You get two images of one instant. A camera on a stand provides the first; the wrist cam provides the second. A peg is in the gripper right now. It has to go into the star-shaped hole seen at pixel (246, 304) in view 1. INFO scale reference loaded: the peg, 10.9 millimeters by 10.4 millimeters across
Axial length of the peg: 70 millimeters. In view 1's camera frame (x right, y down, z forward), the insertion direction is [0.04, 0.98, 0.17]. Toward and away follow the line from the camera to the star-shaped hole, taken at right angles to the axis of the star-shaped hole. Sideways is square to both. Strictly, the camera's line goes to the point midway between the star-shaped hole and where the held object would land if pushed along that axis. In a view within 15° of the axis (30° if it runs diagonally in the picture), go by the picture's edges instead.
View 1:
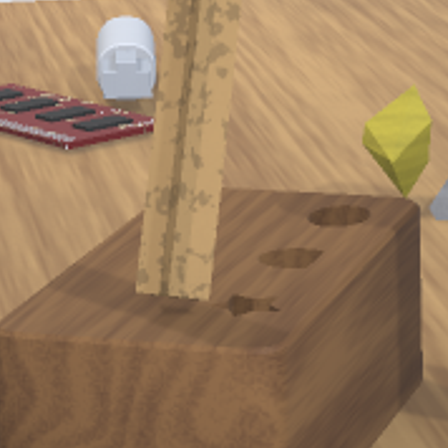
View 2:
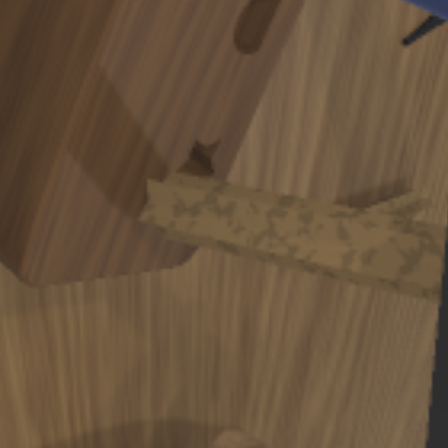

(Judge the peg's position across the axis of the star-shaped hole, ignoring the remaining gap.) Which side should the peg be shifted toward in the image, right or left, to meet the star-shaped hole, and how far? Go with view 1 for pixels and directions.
Right, 10.6 mm

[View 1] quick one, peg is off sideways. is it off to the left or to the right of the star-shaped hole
to the left

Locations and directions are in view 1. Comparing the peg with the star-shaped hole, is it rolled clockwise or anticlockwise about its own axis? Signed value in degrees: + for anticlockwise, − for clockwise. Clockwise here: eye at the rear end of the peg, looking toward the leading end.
9

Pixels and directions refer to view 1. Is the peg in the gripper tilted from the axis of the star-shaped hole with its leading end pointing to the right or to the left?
Left

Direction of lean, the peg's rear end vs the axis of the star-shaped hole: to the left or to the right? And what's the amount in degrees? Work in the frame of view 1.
Right, 8°

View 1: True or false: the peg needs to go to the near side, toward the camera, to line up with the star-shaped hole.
False

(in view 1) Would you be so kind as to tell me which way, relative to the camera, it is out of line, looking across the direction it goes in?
Toward the camera

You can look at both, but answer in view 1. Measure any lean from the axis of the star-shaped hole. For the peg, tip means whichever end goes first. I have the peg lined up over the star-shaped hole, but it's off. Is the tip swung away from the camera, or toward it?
Toward the camera.
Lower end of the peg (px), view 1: (173, 296)
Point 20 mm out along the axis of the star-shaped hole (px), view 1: (242, 172)
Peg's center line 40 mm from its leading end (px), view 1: (203, 26)
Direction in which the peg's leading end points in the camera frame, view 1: [-0.12, 0.99, -0.12]
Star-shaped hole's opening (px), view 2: (197, 164)
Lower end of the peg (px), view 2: (159, 202)
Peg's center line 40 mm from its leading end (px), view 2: (375, 250)
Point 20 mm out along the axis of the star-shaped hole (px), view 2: (283, 223)
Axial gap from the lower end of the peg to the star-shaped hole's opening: 2.2 mm
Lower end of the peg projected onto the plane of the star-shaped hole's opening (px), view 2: (150, 196)
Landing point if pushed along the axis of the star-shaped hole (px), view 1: (174, 311)
